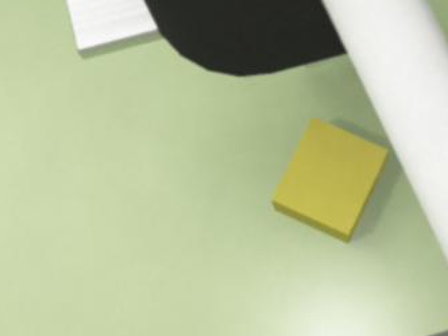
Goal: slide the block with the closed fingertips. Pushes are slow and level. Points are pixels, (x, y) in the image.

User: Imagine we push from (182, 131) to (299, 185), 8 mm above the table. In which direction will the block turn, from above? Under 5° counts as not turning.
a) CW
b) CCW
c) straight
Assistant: b
